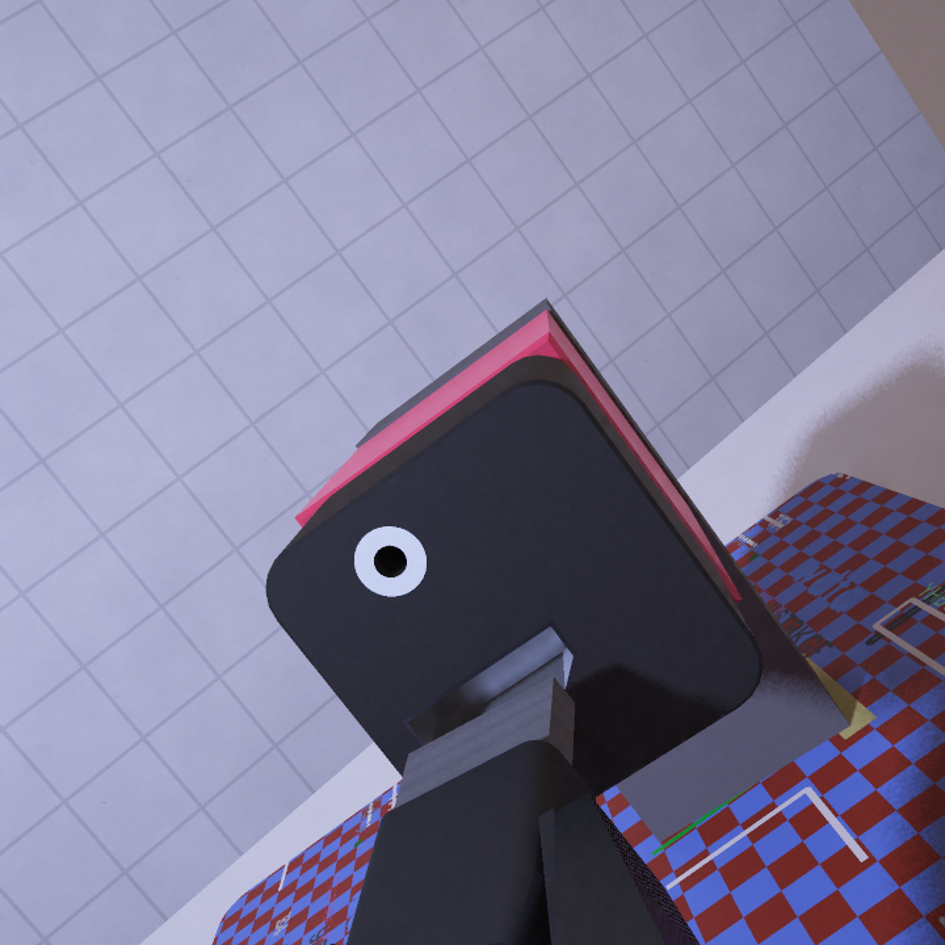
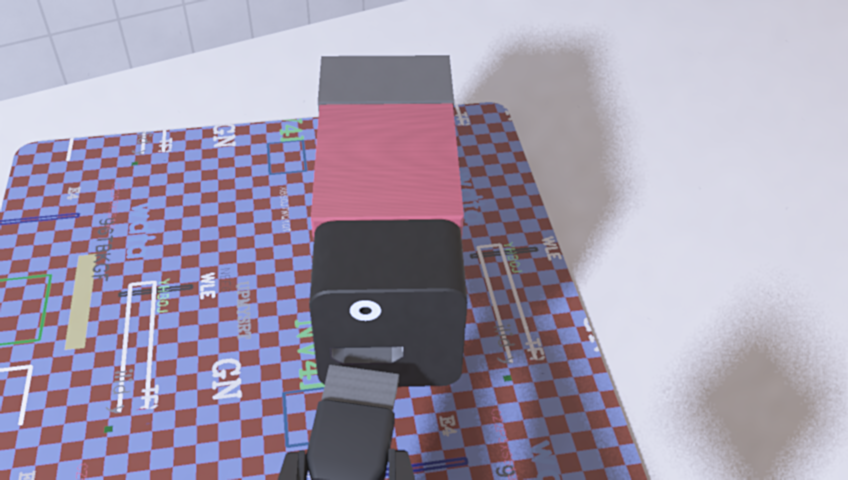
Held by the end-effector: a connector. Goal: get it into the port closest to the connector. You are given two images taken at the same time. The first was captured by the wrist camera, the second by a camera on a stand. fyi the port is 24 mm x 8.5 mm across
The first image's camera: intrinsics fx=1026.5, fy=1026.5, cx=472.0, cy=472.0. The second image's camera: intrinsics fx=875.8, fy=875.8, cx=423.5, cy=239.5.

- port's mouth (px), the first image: (496, 698)
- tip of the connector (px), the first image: (497, 736)
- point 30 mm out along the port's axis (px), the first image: (485, 818)
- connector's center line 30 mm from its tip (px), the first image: (469, 923)
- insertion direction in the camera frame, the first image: [0.06, -0.21, 0.98]
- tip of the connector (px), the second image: (364, 374)
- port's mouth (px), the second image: (367, 355)
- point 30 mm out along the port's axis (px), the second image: (366, 432)
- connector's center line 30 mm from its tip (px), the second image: (347, 458)
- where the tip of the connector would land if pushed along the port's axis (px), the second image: (364, 358)
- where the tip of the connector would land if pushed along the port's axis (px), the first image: (499, 714)

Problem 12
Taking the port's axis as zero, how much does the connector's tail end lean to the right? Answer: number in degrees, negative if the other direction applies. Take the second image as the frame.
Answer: -10

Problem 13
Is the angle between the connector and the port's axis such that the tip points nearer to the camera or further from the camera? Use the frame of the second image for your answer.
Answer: nearer

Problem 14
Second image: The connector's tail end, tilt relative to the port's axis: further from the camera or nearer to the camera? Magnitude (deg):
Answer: further, 8°

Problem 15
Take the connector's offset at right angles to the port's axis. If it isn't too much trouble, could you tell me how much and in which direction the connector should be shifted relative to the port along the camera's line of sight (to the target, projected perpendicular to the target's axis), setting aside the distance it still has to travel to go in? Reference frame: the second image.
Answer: 2.0 mm toward the camera

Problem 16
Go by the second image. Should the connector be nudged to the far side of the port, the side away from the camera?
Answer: No

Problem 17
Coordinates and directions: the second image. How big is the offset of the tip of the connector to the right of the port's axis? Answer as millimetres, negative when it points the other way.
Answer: -1.0

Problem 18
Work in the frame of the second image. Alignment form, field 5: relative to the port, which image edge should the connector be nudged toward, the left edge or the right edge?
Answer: Right edge

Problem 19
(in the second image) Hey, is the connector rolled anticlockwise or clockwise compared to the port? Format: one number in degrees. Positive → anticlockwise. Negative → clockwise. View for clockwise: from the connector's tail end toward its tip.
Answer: -1

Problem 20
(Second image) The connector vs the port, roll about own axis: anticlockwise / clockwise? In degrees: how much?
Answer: clockwise, 1°

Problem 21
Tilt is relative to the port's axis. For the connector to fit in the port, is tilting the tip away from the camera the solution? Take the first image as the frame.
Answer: Yes
